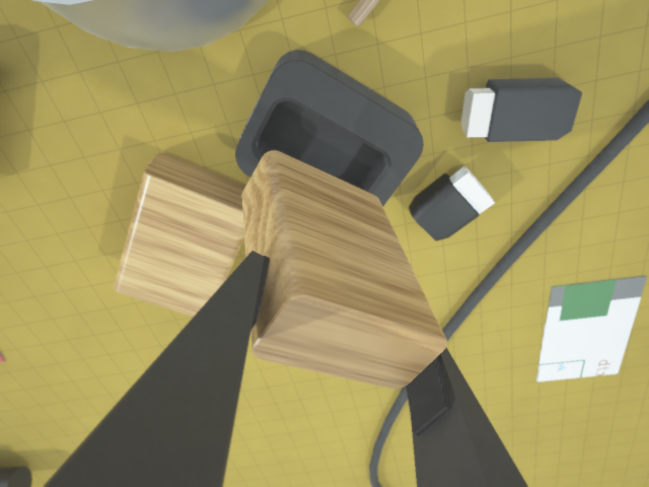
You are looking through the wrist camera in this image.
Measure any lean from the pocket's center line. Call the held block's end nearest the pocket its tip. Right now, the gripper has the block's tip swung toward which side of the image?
Left

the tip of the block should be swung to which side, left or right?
right

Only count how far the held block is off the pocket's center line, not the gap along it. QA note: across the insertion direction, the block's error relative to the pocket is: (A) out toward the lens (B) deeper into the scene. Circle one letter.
B

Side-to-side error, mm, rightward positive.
-3 mm

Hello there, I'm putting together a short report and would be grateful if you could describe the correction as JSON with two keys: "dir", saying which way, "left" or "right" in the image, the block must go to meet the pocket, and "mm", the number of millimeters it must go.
{"dir": "right", "mm": 3}

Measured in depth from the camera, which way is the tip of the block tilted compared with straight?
Toward the camera

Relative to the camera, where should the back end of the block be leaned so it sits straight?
Toward the camera

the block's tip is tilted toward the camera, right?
yes
